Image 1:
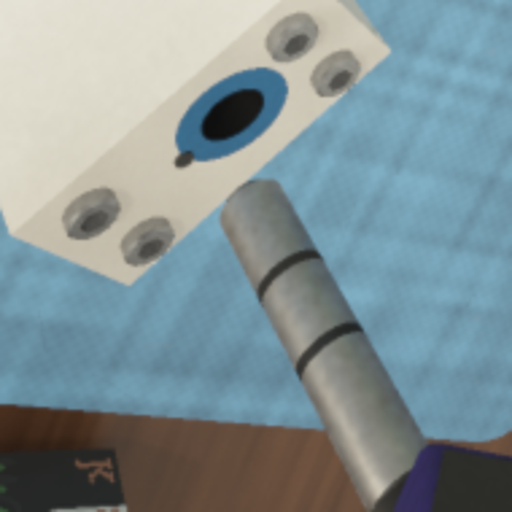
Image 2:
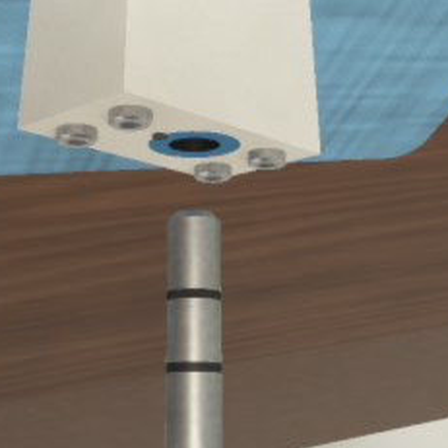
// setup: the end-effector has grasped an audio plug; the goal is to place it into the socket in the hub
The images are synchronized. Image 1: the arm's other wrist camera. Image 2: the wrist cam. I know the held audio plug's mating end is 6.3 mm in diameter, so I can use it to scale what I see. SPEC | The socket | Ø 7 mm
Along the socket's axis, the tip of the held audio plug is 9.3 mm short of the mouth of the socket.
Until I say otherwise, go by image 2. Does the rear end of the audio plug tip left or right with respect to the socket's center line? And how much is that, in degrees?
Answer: 0.0°
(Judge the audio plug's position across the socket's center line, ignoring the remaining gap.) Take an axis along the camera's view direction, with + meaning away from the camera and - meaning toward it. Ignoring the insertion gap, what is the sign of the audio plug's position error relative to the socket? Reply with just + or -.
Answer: -
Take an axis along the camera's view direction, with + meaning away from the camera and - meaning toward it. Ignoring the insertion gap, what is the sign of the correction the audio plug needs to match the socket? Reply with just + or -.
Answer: +
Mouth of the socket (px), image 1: [232, 114]
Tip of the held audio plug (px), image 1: [246, 196]
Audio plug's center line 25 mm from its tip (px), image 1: [379, 442]
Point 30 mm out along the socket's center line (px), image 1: [382, 379]
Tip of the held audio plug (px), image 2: [193, 213]
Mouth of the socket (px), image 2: [194, 144]
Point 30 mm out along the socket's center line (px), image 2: [194, 406]
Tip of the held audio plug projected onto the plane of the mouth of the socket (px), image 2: [193, 138]
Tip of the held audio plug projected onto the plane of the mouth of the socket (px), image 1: [206, 122]
